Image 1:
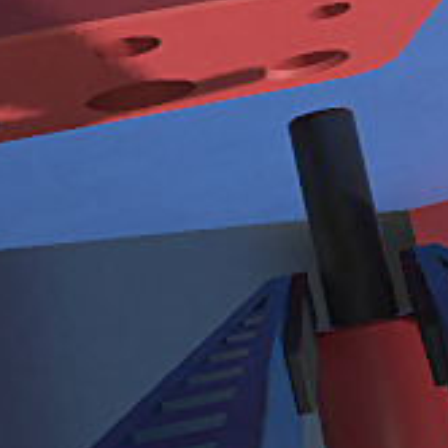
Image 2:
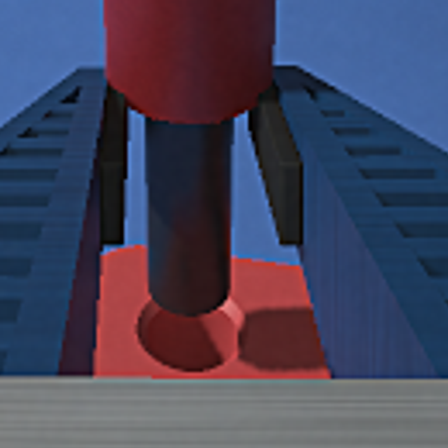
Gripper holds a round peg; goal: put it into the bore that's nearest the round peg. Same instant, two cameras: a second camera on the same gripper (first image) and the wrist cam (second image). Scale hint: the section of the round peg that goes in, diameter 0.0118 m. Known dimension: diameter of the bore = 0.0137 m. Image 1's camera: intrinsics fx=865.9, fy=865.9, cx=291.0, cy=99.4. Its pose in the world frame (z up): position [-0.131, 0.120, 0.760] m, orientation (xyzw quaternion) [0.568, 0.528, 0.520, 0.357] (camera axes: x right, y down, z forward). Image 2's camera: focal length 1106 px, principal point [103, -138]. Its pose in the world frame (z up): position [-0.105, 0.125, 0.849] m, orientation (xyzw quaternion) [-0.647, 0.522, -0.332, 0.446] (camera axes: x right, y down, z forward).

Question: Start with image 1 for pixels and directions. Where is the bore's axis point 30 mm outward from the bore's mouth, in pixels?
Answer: [343, 228]
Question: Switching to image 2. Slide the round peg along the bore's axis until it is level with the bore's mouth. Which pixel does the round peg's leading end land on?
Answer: [189, 342]
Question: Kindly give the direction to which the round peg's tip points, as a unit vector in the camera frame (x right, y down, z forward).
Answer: [0.03, 0.92, 0.38]
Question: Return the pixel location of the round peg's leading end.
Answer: [188, 288]
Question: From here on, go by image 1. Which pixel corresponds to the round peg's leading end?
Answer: [319, 115]
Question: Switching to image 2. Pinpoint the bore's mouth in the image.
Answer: [191, 327]
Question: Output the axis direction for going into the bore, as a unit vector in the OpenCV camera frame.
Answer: [0.04, 0.92, 0.38]
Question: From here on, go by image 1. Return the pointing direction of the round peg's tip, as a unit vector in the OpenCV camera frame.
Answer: [-0.21, -0.96, 0.20]
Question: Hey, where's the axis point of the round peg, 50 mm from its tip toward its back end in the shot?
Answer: [384, 409]
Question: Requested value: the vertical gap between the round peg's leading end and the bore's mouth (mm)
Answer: 10.1 mm
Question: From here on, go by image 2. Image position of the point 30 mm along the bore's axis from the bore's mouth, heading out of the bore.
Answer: [190, 161]
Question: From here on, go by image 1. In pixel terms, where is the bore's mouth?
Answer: [305, 65]
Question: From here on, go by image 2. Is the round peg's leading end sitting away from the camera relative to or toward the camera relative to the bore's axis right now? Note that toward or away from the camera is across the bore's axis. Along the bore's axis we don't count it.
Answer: Toward
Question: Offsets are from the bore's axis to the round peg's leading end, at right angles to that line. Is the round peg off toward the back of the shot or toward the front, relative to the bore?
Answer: Toward the front
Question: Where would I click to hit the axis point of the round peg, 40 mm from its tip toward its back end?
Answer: [189, 46]
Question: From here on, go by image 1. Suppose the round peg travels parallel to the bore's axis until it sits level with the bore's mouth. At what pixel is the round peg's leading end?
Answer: [307, 61]
